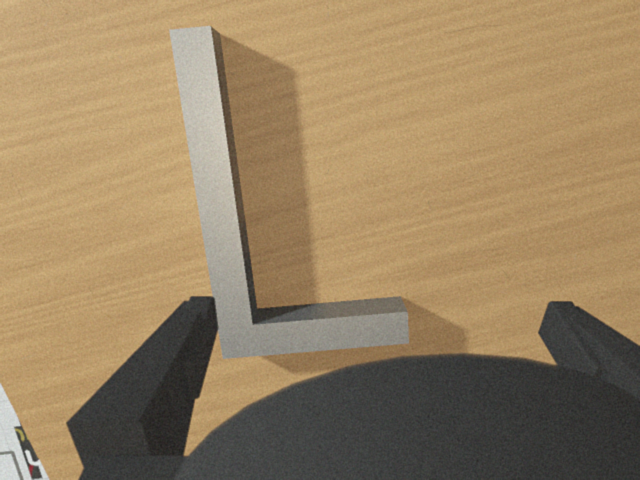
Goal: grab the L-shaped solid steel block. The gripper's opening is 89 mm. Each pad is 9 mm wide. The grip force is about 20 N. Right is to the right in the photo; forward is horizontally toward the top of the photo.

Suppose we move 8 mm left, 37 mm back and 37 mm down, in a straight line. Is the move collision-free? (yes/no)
yes

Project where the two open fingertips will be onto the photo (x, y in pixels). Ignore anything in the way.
(223, 362) and (461, 364)
